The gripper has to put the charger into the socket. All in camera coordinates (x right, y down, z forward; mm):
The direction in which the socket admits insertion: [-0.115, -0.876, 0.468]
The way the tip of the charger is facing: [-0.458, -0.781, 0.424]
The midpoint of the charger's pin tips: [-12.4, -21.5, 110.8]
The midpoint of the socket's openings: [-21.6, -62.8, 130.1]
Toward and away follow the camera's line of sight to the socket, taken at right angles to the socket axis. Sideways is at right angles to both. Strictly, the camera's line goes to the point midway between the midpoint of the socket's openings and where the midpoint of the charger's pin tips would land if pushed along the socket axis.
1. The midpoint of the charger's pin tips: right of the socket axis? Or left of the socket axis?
right

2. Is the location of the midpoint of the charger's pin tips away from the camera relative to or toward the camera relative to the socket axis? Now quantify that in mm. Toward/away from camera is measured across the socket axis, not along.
away, 2.2 mm

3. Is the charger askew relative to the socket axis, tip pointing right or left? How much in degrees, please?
left, 21°

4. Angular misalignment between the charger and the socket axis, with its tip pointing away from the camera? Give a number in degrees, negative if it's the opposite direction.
2
